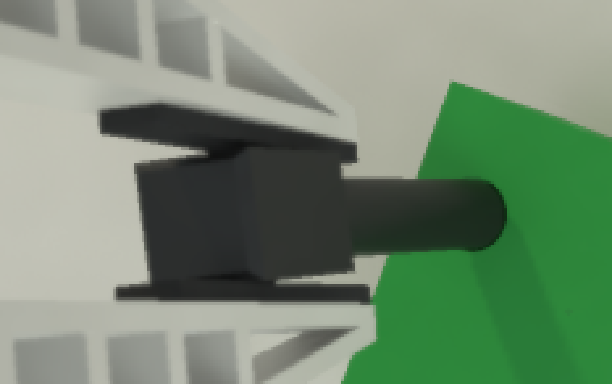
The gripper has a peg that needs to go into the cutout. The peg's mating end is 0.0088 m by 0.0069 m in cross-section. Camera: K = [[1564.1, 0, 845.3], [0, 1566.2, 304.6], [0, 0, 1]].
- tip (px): (471, 214)
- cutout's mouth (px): (471, 214)
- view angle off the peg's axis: 27°
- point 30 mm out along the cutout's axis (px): (354, 196)
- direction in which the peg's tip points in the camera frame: [0.23, -0.07, 0.97]
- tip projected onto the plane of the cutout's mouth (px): (478, 215)
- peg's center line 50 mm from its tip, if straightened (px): (248, 178)
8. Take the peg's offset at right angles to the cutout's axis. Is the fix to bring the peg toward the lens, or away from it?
Away from the lens, 0.9 mm.
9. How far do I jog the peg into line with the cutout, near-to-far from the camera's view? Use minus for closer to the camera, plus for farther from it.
+0.9 mm
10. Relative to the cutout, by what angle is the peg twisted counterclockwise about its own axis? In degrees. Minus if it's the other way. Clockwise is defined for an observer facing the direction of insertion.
27
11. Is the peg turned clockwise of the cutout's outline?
No.
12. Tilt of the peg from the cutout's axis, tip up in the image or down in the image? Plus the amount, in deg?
up, 5°
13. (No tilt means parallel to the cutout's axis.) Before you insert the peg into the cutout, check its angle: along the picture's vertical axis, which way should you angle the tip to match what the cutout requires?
Down
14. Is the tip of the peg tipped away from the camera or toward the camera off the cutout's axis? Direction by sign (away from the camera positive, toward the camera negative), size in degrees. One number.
-1
